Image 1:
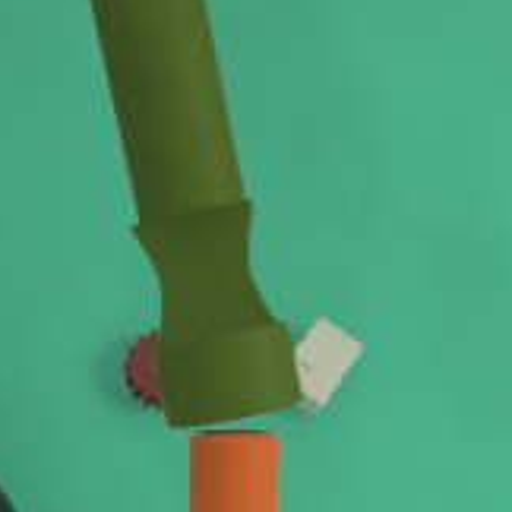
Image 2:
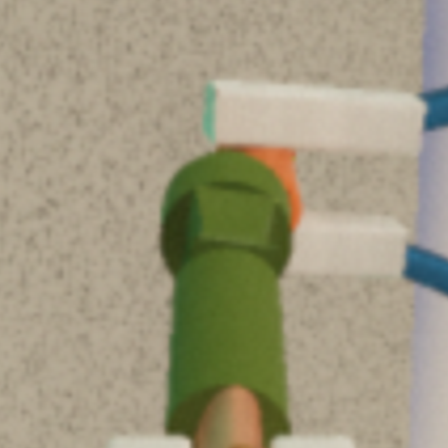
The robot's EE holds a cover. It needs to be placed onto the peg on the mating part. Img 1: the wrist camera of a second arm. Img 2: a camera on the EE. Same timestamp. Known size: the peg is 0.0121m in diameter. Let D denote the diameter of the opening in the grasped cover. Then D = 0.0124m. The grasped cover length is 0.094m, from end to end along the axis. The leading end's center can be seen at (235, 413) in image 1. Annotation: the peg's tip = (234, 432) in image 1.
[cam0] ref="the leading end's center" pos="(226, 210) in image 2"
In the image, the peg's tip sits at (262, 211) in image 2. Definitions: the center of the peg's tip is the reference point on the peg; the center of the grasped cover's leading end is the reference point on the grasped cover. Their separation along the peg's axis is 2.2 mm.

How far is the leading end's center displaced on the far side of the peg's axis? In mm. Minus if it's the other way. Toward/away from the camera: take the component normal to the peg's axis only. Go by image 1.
5.5
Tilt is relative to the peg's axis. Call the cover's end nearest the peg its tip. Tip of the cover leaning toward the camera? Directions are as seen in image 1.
No
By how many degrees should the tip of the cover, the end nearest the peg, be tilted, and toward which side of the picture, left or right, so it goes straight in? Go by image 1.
13° to the left
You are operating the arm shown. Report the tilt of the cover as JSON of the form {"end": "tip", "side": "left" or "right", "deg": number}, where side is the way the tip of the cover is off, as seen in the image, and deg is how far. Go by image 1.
{"end": "tip", "side": "right", "deg": 13}
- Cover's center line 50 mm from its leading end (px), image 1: (156, 40)
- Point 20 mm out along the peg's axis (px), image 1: (236, 280)
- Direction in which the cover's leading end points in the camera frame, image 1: [0.21, 0.96, 0.19]
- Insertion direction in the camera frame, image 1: [-0.01, 0.99, 0.17]
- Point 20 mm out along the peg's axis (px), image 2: (265, 243)
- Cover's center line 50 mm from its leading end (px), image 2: (227, 386)
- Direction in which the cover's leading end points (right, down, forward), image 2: [-0.02, -0.56, 0.83]
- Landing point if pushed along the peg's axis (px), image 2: (226, 207)
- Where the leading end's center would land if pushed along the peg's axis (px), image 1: (235, 429)
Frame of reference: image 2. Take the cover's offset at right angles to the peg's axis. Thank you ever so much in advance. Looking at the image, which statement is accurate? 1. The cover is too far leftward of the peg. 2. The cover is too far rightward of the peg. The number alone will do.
1
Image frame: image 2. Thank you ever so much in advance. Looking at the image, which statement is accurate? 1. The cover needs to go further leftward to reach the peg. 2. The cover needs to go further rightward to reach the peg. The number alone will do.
2
